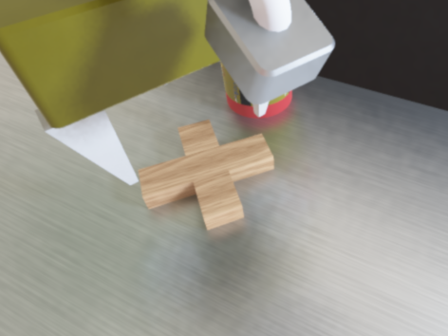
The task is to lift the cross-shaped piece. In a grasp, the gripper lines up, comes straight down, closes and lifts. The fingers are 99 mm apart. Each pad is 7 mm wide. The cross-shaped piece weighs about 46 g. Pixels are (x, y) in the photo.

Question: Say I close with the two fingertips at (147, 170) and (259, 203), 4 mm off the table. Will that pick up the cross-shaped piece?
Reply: Yes.
